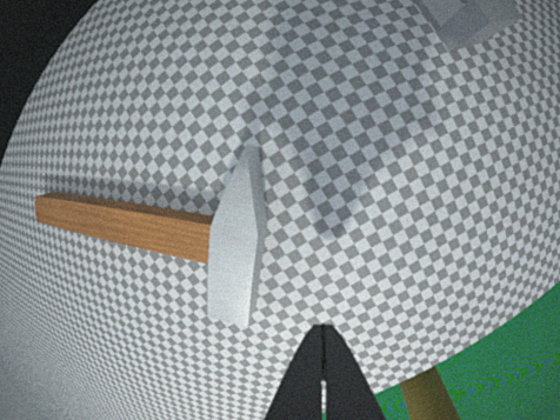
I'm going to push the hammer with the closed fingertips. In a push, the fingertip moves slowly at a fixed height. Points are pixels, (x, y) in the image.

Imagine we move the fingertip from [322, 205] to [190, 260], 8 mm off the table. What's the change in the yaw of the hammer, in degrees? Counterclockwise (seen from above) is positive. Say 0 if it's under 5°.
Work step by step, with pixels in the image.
In the image, it goes mostly left.
The center of mass is at [219, 247]. Projected to the push's height, it's at [222, 244].
The push's line passes through the center of mass.
Pushing left, through the center of mass, slides it with almost no turn.
Answer: 0
